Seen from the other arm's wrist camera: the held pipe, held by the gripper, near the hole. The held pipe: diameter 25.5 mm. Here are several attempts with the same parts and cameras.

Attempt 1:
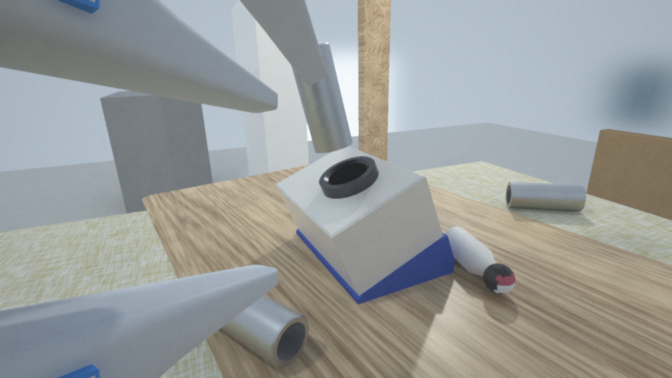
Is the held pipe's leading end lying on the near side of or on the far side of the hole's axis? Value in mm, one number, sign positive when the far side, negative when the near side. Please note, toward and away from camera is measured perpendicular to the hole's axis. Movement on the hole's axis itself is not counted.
4.3

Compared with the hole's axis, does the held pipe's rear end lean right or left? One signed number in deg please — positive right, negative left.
8

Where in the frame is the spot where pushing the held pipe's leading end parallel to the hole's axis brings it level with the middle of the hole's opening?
(343, 169)

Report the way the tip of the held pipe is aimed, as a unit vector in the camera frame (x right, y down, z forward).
[0.24, 0.91, 0.33]

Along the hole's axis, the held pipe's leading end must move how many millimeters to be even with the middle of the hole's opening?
18.0 mm

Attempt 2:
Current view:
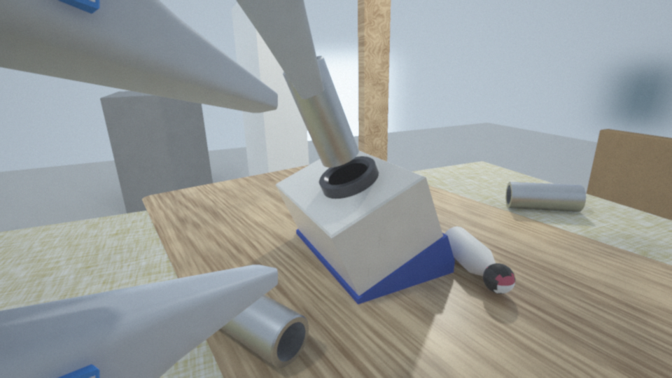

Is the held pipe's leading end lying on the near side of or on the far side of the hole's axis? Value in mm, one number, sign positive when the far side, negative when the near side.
0.0

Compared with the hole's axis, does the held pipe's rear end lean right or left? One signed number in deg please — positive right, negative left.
0

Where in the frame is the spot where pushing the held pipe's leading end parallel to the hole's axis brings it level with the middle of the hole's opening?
(346, 171)

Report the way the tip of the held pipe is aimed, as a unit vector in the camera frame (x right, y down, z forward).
[0.36, 0.82, 0.45]

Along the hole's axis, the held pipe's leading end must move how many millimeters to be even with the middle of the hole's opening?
11.3 mm

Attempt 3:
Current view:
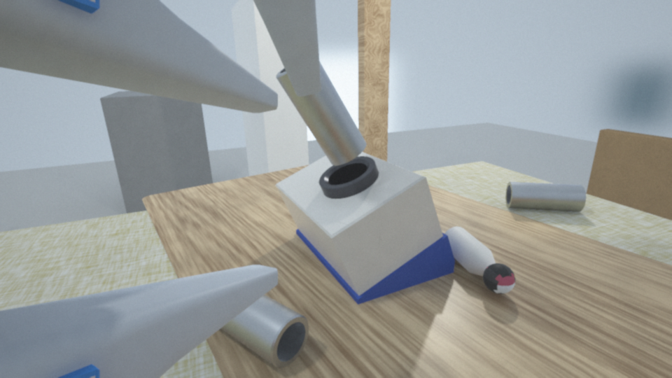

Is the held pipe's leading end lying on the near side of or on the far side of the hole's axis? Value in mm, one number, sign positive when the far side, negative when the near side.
-6.9

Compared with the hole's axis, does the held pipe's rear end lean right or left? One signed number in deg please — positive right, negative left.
-9

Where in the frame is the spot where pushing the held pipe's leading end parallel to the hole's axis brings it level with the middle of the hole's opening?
(356, 172)

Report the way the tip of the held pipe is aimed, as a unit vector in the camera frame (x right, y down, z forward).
[0.49, 0.75, 0.44]

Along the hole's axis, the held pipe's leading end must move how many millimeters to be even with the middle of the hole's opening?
14.8 mm

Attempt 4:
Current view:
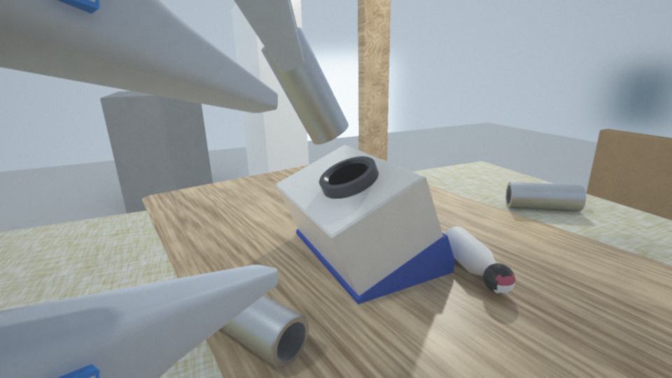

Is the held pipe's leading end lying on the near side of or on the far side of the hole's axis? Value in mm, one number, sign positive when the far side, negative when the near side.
-0.1

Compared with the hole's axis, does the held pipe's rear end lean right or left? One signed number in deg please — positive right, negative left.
-5

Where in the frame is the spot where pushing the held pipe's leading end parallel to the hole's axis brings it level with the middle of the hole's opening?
(346, 171)

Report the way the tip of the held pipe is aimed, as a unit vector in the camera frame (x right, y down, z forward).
[0.44, 0.78, 0.44]

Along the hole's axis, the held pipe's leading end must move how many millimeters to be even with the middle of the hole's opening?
28.8 mm

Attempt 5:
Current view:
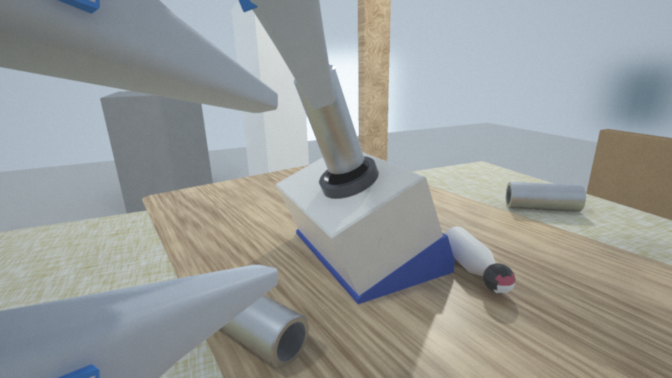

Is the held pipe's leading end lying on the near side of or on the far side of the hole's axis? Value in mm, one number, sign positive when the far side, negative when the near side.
2.3

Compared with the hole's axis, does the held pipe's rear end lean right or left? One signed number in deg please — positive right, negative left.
2

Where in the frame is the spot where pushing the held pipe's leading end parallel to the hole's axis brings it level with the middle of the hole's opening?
(348, 169)

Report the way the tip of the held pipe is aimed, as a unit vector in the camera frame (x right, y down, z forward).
[0.31, 0.80, 0.51]

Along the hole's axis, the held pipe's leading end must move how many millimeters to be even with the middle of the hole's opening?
4.8 mm

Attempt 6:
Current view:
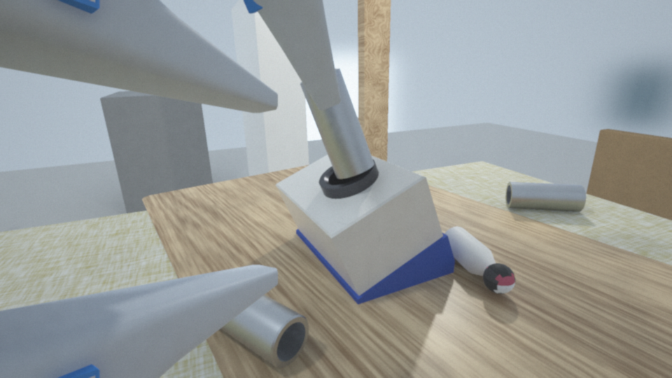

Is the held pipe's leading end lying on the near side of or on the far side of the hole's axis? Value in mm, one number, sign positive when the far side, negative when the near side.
-9.4

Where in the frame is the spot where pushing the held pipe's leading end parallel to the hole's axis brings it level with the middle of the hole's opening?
(356, 174)

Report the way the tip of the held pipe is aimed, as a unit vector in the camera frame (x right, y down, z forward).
[0.36, 0.90, 0.26]

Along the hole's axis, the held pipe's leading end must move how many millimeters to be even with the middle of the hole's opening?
2.8 mm

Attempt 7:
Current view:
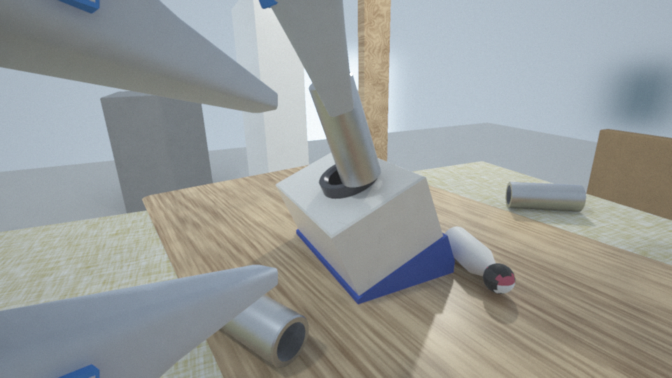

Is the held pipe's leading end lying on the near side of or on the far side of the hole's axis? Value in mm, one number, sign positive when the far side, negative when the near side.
-15.8

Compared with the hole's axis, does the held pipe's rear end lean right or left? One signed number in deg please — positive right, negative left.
3

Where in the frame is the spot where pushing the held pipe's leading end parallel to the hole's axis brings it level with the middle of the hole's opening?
(361, 176)

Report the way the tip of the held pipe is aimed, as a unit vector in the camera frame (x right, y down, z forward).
[0.31, 0.83, 0.47]

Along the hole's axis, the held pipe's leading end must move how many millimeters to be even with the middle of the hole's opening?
0.8 mm

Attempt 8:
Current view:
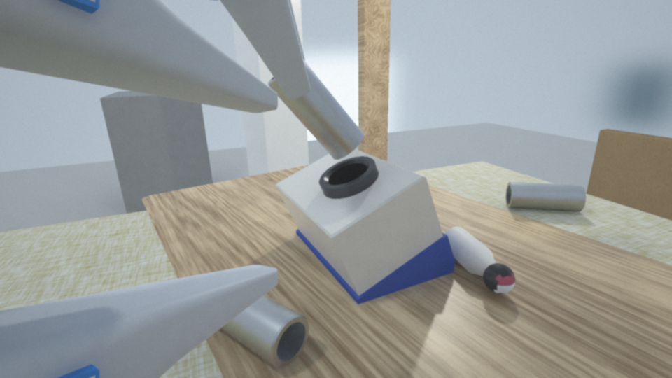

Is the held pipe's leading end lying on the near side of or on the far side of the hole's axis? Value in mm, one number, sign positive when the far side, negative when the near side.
2.6

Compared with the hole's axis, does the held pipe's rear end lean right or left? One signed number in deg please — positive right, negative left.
-18

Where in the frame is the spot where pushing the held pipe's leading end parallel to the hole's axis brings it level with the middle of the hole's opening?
(356, 165)

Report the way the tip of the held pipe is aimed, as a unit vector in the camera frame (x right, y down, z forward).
[0.63, 0.67, 0.40]

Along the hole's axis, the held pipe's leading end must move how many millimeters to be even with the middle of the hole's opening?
15.4 mm
